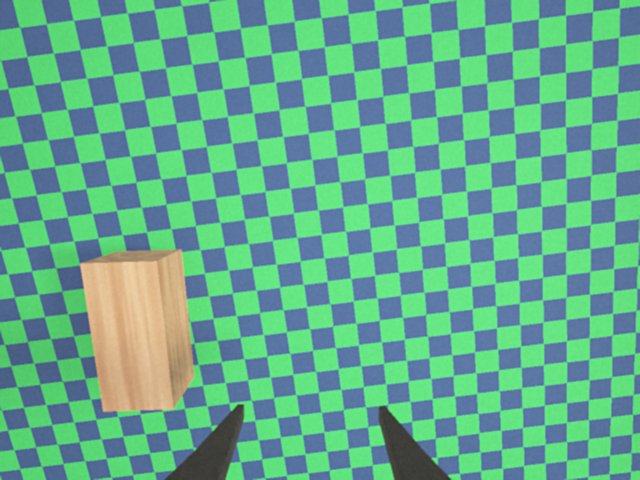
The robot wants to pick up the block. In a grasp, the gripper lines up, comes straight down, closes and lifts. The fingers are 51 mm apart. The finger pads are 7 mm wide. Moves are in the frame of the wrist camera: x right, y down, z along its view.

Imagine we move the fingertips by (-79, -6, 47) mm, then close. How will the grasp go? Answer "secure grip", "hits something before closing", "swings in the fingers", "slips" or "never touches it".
secure grip

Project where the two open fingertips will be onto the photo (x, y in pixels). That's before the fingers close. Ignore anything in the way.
(114, 353) and (212, 354)

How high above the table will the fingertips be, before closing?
7 mm
